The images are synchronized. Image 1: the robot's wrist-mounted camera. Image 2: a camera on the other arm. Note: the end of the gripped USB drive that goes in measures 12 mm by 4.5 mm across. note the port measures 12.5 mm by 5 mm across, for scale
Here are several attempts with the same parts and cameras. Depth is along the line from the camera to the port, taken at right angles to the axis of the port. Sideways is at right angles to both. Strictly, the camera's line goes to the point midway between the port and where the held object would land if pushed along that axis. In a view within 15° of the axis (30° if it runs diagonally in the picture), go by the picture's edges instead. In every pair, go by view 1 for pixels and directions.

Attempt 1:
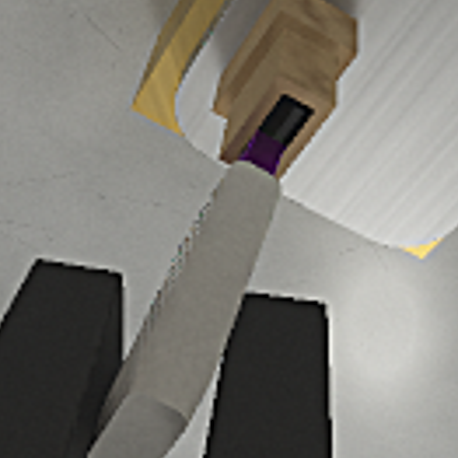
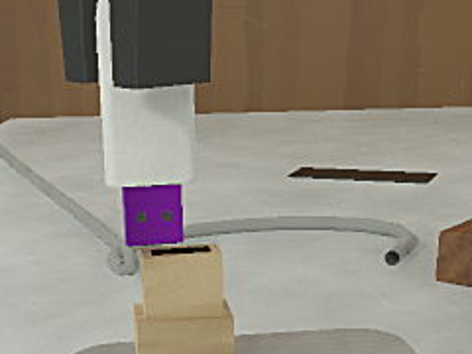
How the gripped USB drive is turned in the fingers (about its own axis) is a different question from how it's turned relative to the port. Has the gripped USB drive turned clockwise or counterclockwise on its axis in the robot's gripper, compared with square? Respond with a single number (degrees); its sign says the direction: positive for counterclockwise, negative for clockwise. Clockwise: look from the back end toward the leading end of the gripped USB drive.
-22
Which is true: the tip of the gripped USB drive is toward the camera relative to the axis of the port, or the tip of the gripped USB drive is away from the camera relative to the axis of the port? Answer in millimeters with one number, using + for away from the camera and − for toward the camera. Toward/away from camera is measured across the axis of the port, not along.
5.0
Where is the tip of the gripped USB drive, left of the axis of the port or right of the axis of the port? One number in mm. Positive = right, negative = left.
-2.5
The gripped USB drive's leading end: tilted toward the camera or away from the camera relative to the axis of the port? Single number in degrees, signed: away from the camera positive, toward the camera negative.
3
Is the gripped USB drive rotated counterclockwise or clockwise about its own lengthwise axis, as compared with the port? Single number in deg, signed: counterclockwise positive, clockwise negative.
3
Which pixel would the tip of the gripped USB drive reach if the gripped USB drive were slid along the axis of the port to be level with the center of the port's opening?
[253, 160]

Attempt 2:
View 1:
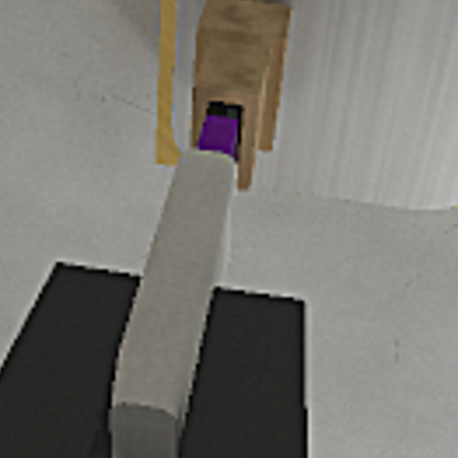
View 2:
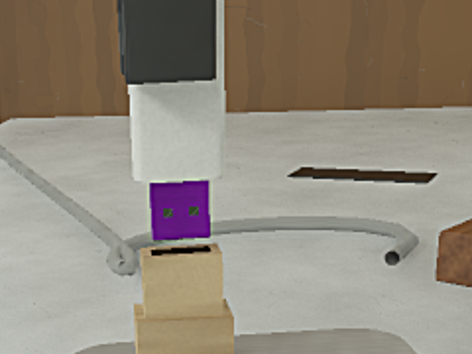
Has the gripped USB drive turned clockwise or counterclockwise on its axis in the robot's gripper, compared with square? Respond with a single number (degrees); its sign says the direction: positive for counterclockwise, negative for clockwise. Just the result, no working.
0
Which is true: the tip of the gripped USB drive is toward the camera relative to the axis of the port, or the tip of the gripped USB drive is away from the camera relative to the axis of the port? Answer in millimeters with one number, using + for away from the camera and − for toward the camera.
0.0
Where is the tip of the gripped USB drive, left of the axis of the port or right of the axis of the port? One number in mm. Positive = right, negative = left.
0.0
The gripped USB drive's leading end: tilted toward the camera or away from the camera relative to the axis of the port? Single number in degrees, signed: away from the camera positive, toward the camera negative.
0
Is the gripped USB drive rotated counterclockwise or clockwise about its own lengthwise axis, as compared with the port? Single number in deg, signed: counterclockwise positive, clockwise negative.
0
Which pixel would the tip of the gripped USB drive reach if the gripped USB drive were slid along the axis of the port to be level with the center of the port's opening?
[222, 140]

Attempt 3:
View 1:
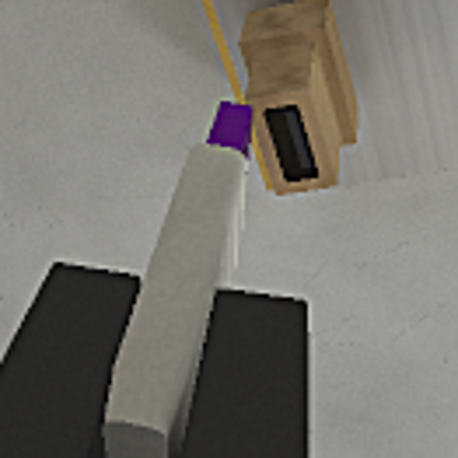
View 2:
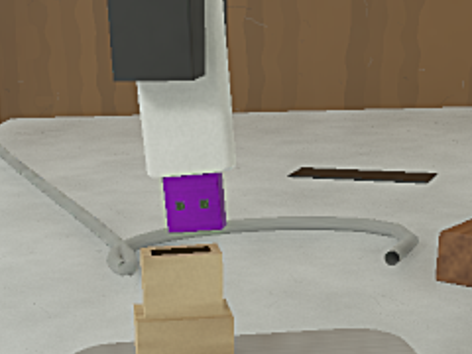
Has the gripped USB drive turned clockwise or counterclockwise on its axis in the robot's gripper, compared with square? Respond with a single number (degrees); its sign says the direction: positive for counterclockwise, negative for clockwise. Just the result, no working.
0
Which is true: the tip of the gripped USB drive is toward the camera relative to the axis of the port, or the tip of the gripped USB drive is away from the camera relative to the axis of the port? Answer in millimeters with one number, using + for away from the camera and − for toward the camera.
-1.2
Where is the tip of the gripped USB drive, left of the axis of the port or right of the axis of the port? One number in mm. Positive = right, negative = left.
-7.7
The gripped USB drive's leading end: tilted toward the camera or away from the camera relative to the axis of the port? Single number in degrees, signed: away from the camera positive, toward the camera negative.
-6
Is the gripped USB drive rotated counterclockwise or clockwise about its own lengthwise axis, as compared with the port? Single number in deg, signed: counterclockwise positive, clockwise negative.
-21
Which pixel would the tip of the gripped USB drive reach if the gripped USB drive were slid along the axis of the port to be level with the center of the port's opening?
[237, 126]

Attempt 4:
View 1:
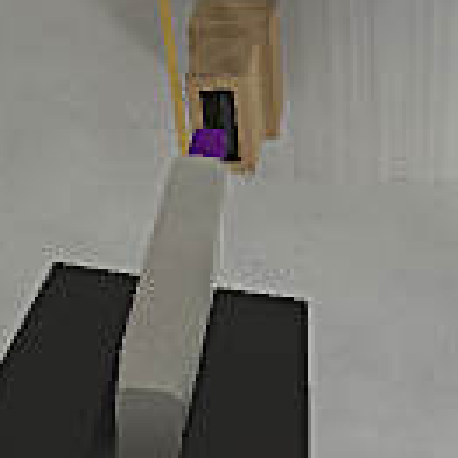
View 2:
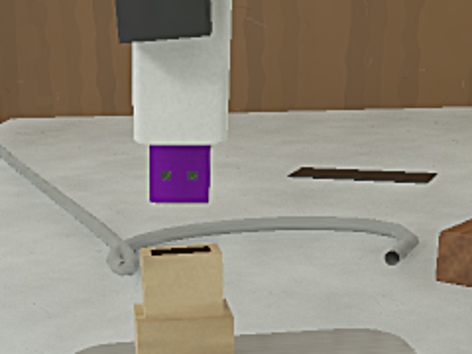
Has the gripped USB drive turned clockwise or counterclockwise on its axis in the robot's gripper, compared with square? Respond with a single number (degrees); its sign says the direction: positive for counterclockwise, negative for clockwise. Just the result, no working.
0
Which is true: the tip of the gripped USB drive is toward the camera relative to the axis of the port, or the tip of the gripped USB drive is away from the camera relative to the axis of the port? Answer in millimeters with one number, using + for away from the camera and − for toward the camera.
0.0
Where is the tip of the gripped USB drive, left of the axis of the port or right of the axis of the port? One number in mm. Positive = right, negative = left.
-0.1
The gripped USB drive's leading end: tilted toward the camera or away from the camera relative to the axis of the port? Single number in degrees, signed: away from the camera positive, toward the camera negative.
3
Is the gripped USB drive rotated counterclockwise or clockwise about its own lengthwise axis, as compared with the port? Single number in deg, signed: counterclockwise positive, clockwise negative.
-10
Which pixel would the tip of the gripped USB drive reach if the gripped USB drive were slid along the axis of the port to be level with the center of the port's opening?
[219, 126]

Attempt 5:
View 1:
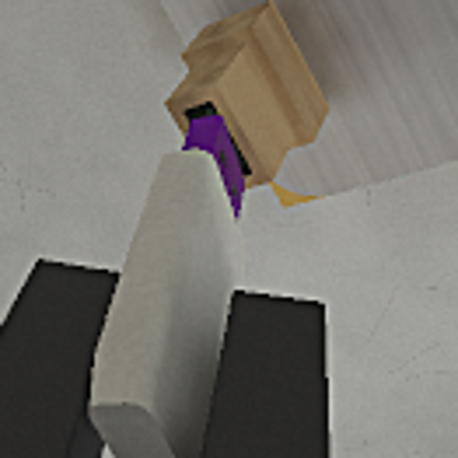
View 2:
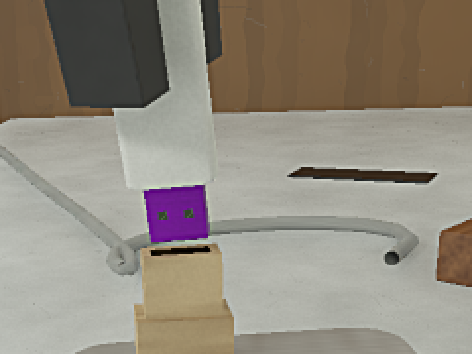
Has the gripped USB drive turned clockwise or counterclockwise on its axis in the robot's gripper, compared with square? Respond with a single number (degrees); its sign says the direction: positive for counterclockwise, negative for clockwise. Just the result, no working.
20
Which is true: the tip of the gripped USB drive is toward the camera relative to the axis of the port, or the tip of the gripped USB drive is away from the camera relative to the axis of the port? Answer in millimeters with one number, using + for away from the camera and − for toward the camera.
-1.3
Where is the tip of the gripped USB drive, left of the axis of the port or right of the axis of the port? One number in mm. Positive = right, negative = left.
0.8
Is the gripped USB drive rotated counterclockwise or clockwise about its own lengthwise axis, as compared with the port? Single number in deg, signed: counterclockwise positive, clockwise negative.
-15
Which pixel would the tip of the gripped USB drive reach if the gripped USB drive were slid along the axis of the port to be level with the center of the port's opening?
[227, 139]
